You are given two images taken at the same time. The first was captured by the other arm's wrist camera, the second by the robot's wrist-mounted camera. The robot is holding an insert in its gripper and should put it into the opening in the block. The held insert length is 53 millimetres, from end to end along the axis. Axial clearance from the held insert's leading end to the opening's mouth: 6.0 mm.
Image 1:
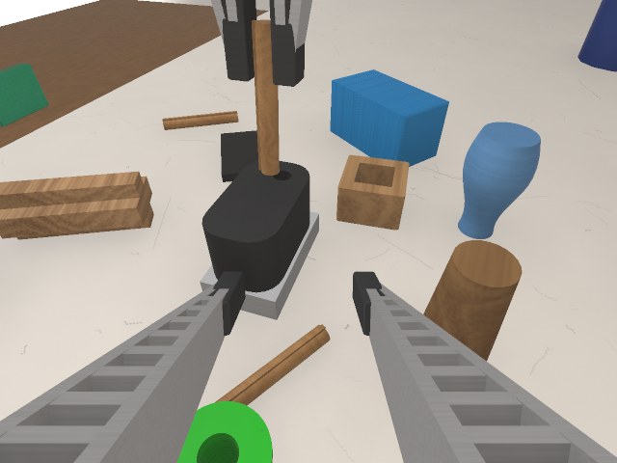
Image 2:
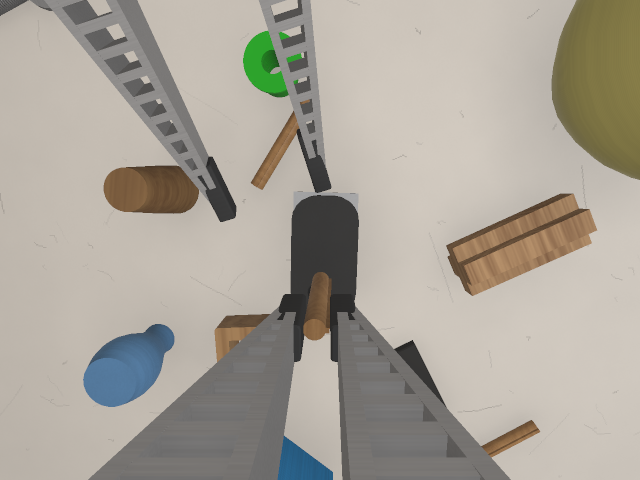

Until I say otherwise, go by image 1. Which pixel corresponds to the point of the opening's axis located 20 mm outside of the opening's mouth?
[280, 131]

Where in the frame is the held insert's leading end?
[270, 171]

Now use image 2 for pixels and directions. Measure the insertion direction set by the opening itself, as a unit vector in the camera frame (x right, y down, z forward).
[0.00, -0.15, 0.99]

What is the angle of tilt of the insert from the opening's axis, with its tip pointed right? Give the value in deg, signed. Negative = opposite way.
1

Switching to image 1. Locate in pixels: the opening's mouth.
[282, 174]

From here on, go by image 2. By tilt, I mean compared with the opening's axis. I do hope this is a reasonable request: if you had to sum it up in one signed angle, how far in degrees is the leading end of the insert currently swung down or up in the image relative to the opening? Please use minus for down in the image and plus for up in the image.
+4°

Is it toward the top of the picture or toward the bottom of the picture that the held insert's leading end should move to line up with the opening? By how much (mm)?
Down, 7.4 mm

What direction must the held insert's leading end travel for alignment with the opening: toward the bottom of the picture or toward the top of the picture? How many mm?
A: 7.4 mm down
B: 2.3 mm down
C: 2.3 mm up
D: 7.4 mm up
A

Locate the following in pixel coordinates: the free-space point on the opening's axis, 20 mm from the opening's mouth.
[314, 305]

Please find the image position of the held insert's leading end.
[320, 279]

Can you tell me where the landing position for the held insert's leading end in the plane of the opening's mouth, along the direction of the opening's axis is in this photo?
[321, 276]

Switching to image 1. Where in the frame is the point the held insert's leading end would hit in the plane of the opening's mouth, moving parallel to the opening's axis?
[271, 183]

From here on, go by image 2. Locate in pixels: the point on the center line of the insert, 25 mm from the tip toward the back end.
[318, 298]

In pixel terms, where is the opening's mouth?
[316, 292]

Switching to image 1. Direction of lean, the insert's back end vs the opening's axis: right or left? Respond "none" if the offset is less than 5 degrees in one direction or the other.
none
